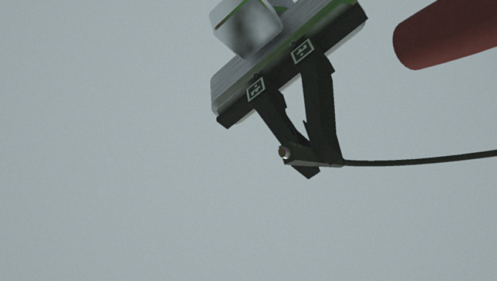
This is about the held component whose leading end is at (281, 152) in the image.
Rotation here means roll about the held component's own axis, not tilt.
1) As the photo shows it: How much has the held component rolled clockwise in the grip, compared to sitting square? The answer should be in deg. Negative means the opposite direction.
+11
